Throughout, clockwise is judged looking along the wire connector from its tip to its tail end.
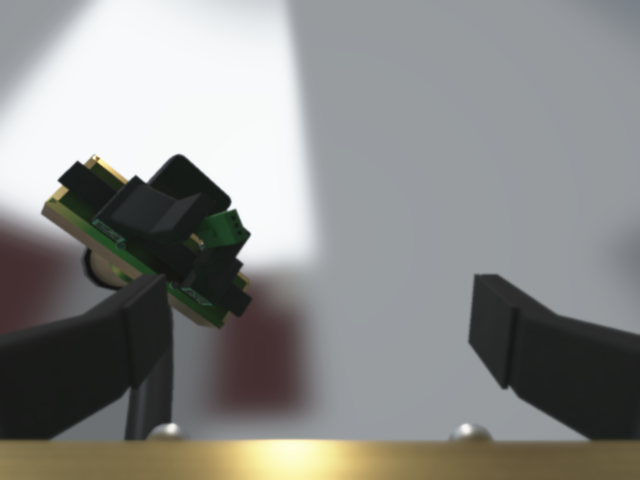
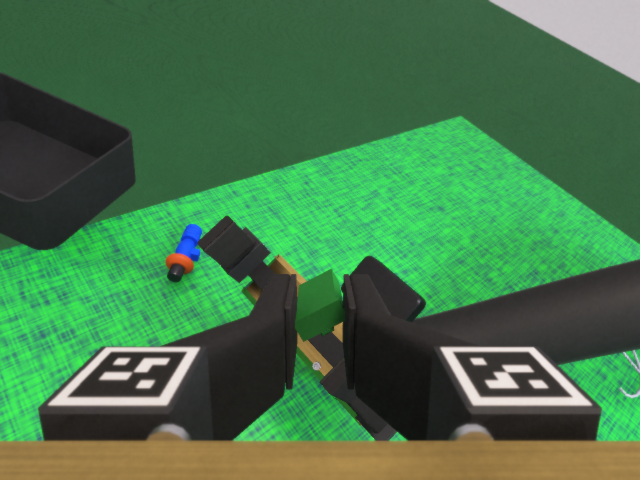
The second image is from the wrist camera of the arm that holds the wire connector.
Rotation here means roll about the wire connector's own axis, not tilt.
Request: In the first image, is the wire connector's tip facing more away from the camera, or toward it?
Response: Toward
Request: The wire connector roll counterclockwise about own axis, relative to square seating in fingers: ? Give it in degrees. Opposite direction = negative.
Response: -28
